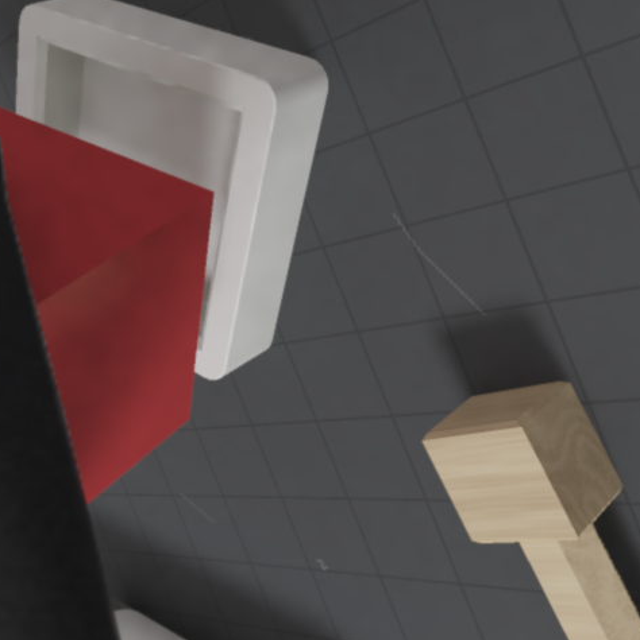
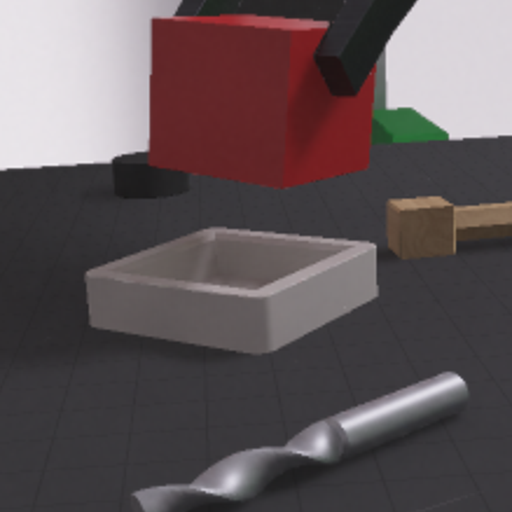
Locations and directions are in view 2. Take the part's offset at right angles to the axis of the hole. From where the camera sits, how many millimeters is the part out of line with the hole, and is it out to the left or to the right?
11 mm, to the right
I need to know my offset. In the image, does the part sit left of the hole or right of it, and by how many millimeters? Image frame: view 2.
Right of it, 11 mm
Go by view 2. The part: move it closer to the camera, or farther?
Closer
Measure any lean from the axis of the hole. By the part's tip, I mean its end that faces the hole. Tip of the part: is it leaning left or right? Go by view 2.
Left.
